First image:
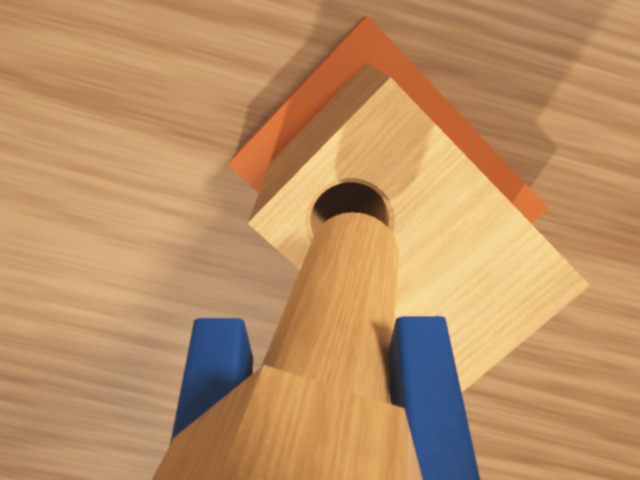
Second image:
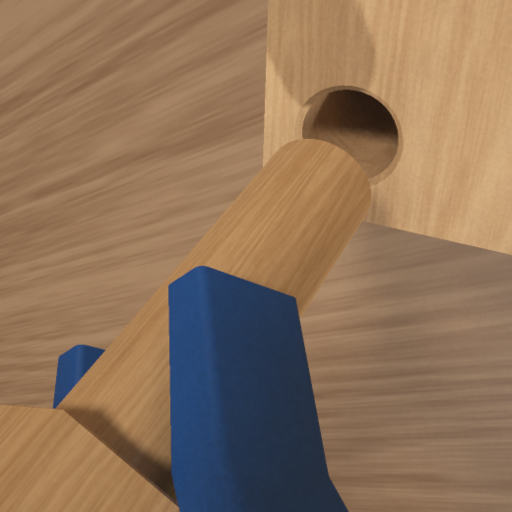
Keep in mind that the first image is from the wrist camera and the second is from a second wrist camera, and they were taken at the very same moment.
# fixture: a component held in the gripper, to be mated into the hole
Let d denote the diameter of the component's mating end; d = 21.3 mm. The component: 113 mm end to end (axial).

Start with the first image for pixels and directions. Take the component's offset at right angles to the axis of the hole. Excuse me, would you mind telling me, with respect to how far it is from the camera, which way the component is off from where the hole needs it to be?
Too far from the camera
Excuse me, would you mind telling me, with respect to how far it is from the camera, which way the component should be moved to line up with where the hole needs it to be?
Nearer the camera
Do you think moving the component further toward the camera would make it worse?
No
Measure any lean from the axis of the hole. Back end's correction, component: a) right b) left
a
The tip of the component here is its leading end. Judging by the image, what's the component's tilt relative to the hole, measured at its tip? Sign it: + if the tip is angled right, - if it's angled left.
9°
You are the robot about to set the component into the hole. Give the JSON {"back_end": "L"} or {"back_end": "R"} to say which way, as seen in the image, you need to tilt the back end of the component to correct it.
{"back_end": "R"}
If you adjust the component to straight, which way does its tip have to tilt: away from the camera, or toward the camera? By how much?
Away from the camera, 3 degrees
